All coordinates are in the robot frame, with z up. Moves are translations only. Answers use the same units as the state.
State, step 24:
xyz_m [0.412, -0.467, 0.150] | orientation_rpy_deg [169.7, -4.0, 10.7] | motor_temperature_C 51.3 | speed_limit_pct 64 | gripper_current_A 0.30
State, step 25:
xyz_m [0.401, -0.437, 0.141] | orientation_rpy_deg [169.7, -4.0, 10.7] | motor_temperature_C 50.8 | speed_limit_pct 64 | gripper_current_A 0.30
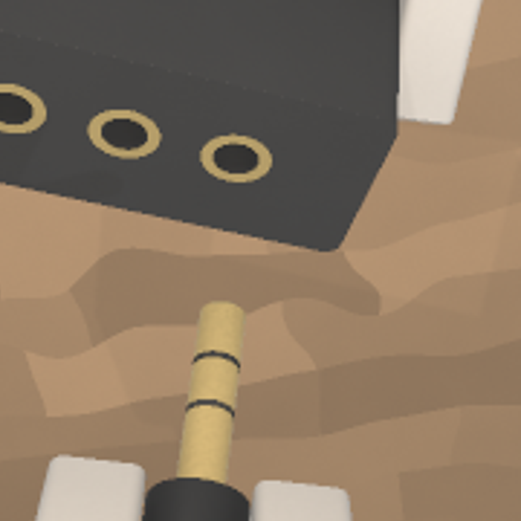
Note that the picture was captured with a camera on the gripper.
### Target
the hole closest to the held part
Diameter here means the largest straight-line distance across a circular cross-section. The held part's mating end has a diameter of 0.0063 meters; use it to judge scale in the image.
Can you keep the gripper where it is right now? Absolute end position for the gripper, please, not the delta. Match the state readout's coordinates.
[0.401, -0.437, 0.141]
